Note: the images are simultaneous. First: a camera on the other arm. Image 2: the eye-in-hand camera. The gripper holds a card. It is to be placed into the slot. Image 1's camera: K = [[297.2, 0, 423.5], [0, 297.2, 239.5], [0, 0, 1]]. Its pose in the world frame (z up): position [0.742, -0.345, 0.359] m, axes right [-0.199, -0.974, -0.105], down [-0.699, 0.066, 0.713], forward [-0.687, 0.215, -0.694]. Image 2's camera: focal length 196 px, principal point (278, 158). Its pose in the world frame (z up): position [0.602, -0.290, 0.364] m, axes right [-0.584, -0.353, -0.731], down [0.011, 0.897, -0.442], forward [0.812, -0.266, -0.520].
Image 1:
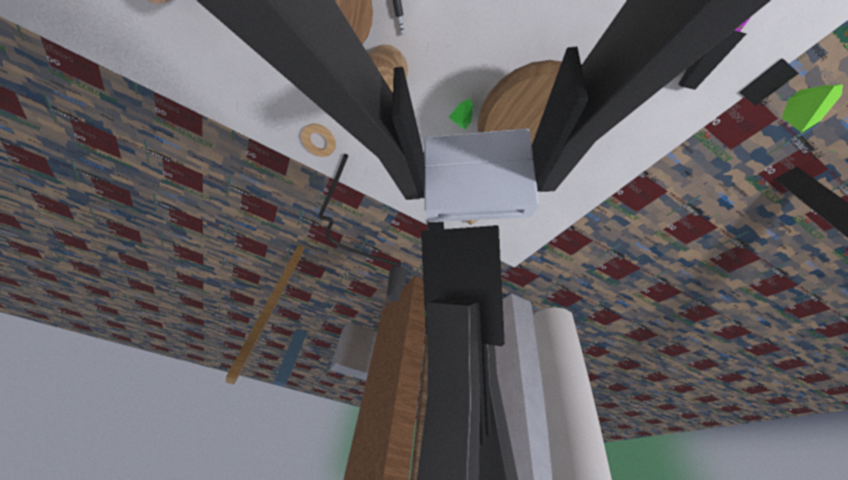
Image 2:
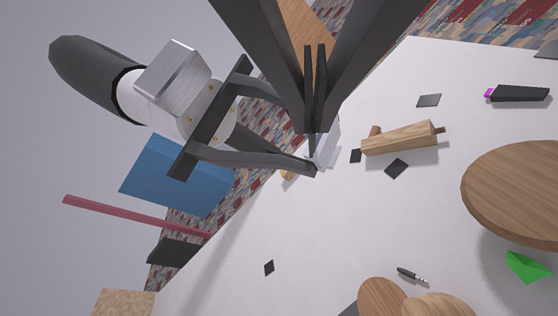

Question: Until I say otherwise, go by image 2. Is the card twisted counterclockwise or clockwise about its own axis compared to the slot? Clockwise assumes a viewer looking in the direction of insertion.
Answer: counterclockwise
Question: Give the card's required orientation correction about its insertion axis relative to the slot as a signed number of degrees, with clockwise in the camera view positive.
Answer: 26°
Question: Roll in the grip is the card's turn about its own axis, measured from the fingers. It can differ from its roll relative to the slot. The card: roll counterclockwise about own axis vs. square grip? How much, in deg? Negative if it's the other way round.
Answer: 0
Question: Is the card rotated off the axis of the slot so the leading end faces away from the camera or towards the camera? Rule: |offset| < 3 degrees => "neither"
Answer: away
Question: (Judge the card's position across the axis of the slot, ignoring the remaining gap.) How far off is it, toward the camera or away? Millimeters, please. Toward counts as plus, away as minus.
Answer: +3.2 mm
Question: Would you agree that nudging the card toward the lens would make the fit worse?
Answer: Yes
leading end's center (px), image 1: (457, 228)
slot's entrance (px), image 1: (479, 213)
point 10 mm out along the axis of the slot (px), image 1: (481, 246)
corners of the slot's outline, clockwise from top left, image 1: (437, 214), (524, 209), (522, 213), (438, 217)
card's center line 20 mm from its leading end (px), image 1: (460, 297)
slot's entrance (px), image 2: (319, 133)
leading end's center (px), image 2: (309, 138)
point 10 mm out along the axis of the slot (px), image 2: (316, 125)
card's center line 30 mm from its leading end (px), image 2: (311, 110)
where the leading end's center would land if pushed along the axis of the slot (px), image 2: (311, 142)
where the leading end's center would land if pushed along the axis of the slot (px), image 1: (456, 211)
